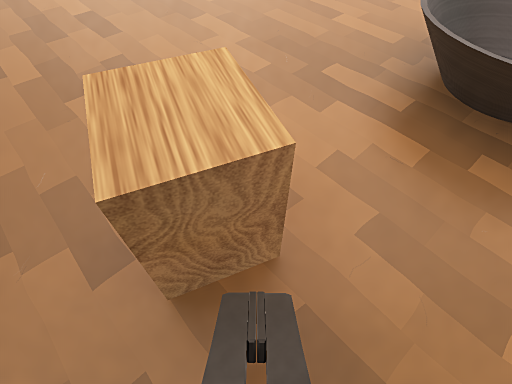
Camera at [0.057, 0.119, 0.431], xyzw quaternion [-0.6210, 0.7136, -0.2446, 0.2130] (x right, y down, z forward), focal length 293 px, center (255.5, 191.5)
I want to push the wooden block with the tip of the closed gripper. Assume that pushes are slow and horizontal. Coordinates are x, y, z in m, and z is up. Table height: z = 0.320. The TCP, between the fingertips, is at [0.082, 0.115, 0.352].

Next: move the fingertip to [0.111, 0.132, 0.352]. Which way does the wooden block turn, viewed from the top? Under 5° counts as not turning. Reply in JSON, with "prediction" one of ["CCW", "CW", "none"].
{"prediction": "CW"}

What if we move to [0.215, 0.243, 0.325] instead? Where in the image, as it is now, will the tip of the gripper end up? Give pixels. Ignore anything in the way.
[4, 114]

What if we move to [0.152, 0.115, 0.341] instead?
[234, 147]
